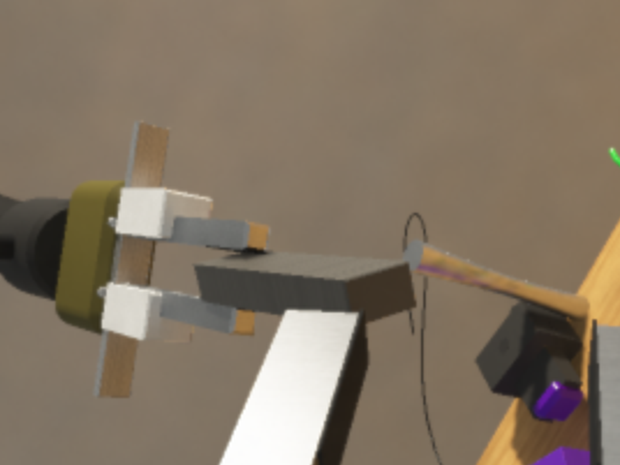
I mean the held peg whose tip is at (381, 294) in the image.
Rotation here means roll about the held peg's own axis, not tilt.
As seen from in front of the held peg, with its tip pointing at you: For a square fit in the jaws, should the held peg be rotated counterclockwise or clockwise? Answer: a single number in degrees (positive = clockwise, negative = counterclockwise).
22
